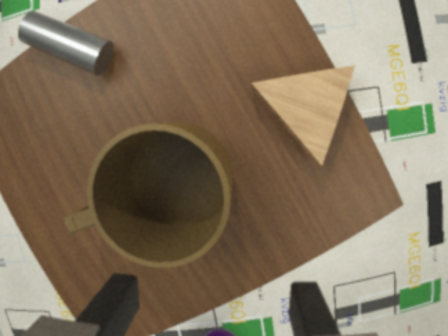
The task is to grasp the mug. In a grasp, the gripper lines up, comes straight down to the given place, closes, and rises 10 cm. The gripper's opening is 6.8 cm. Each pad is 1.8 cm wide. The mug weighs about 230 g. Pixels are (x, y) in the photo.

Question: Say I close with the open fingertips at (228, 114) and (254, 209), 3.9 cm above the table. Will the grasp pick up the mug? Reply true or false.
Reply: false
